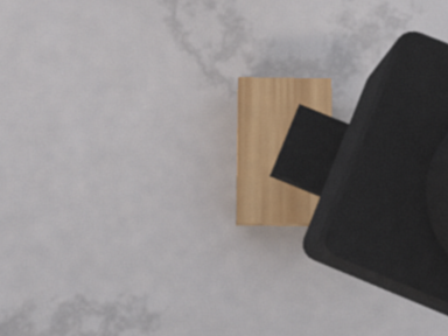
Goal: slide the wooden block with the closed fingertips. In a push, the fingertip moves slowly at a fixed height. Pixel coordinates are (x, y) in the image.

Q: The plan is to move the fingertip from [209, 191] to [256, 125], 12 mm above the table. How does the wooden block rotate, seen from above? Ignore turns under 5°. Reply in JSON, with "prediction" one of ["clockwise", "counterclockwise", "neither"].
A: {"prediction": "clockwise"}

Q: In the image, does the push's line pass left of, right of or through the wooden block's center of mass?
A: Left of it

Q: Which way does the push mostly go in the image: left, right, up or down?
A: up
